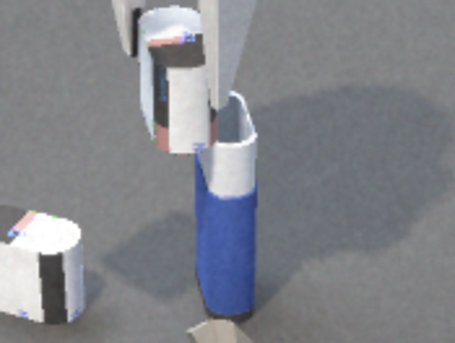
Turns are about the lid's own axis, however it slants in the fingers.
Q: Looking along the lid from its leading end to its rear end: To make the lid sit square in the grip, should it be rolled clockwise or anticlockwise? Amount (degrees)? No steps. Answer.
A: 27.8° clockwise
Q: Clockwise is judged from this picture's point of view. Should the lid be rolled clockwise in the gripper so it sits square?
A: no
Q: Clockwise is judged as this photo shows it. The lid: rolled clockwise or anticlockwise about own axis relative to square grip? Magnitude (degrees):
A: 27.8° clockwise
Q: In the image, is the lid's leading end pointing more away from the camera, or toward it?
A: away
